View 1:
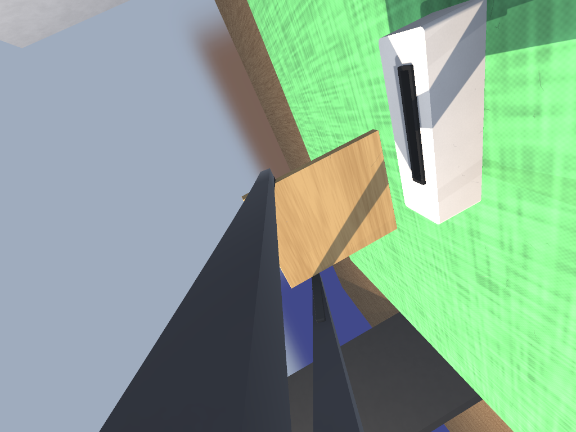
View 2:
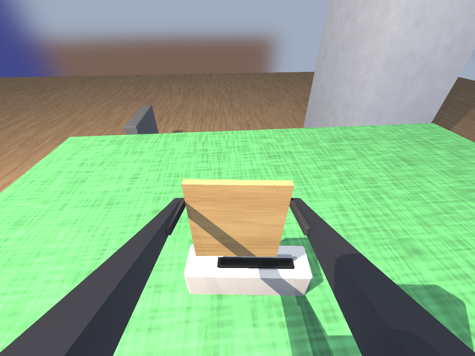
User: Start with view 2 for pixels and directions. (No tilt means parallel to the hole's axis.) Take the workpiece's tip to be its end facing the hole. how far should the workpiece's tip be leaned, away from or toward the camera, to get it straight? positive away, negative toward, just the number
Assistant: -2°
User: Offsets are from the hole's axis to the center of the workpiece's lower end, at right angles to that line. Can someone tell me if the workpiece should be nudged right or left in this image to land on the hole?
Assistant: It should be nudged right.
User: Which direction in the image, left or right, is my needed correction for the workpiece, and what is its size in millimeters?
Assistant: Right, 16.5 mm
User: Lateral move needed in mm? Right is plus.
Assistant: 16.5 mm
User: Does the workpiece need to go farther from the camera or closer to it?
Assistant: Farther from the camera, by 9.5 mm.
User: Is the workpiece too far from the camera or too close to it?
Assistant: Too close to the camera, by 9.5 mm.
